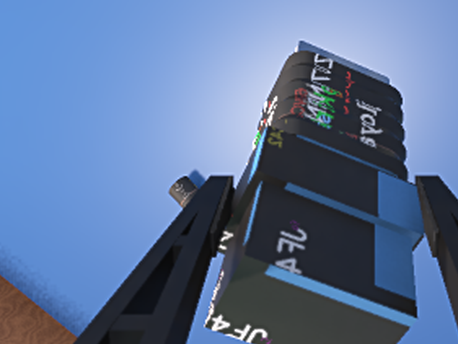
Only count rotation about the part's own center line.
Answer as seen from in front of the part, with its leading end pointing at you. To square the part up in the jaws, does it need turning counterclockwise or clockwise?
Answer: Clockwise

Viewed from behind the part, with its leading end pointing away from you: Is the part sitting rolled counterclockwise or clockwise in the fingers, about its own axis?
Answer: Clockwise

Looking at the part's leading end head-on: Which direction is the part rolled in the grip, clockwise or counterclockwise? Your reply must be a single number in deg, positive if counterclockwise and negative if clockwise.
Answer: 24
